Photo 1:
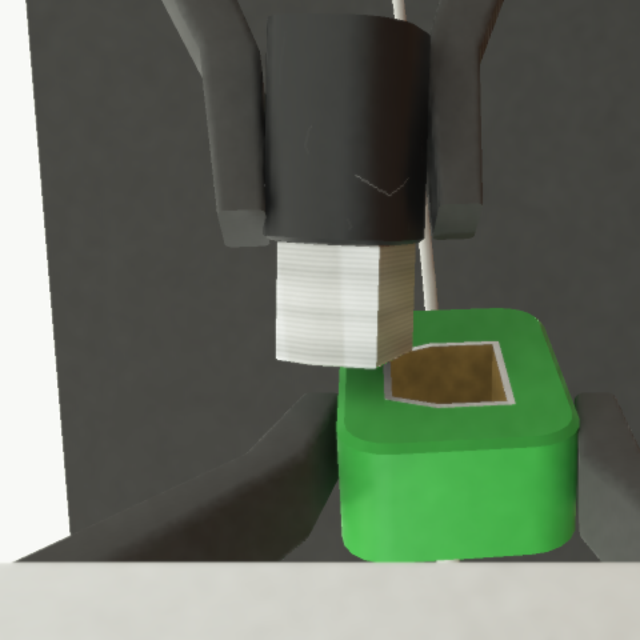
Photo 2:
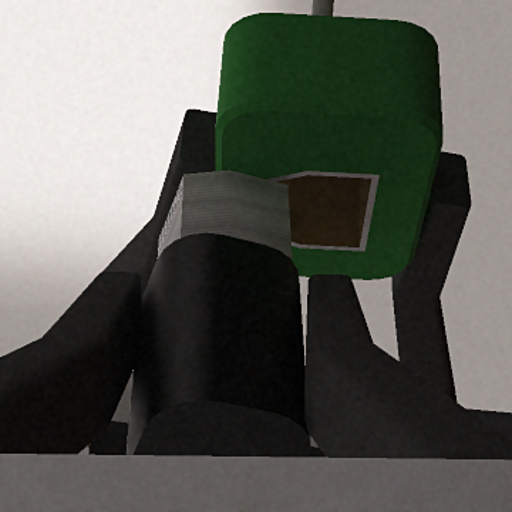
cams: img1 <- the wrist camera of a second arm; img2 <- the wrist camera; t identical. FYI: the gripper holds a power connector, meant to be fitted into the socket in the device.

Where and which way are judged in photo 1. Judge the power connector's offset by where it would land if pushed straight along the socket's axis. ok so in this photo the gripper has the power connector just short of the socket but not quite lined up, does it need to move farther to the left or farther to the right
farther to the right

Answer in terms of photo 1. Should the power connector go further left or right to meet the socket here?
right

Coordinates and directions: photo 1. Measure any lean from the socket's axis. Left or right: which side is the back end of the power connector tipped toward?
Right

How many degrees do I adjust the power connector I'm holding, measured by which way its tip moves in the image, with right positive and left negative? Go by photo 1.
3°

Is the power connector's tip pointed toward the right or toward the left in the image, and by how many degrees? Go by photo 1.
Toward the left, 3°

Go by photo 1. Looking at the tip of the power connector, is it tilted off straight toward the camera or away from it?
Toward

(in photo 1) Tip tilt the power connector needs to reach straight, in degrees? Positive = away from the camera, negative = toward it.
+17°

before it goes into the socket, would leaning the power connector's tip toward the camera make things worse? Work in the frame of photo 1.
yes
